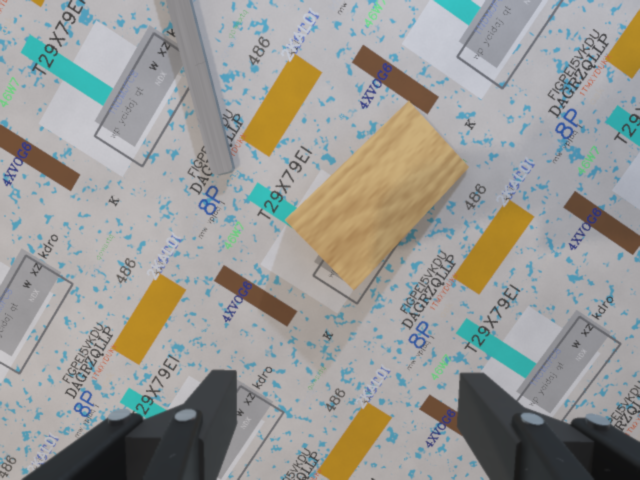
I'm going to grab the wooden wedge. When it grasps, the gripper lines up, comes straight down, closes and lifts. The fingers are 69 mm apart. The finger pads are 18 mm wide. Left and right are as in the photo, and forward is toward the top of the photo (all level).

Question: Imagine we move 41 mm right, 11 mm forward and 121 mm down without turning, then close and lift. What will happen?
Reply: A finger hits the wooden wedge on the way in.

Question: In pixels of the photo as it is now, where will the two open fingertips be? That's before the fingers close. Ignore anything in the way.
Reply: (343, 280) and (451, 282)

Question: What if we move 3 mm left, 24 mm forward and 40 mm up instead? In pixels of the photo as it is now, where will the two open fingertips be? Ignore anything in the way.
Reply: (172, 388) and (522, 391)

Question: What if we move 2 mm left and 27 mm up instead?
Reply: (204, 458) and (493, 461)

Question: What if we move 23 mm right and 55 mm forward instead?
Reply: (310, 222) and (542, 225)
